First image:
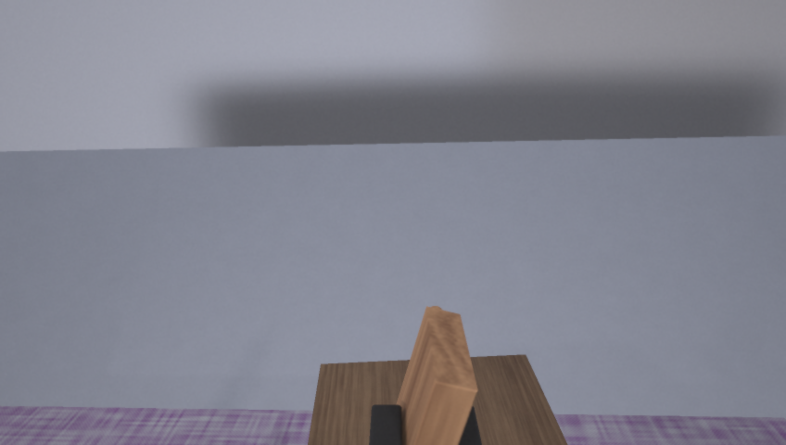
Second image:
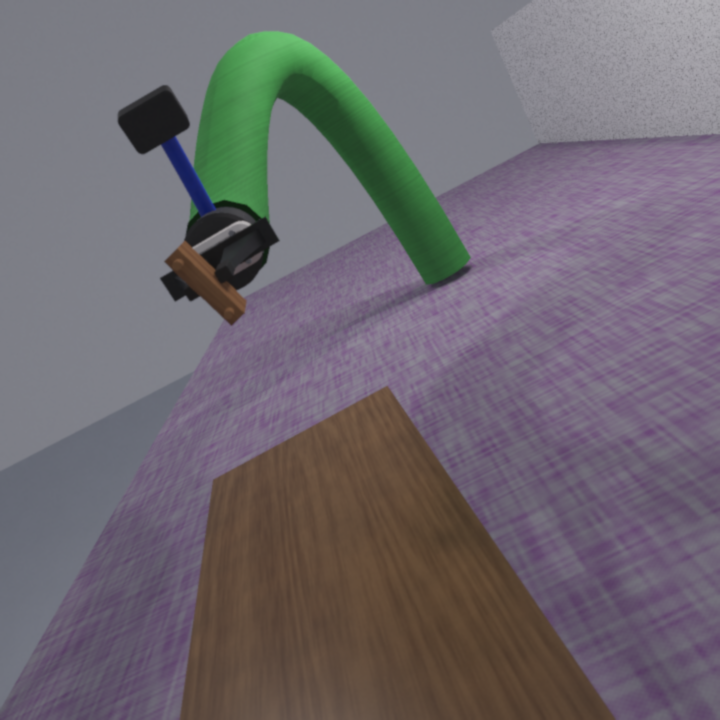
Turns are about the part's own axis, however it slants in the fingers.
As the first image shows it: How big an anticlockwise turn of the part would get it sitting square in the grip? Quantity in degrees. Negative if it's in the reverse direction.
14
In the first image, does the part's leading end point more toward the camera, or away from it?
away
